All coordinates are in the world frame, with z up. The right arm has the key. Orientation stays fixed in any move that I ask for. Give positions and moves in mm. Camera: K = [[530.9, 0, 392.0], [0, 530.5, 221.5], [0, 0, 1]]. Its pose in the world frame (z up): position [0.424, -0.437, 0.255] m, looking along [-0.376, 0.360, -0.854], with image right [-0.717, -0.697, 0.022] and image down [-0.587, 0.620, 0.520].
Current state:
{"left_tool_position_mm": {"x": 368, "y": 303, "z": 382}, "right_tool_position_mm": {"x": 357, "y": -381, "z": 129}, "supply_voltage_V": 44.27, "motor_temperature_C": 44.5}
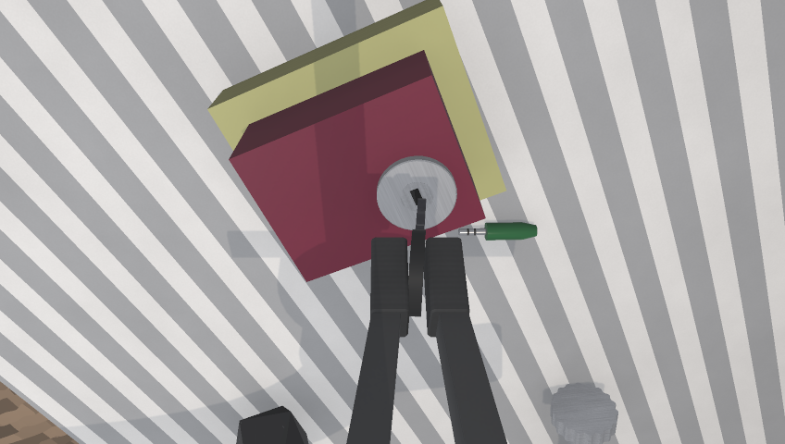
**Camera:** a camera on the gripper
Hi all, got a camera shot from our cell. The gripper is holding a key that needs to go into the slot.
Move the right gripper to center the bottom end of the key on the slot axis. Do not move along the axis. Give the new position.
{"x": 355, "y": -377, "z": 129}
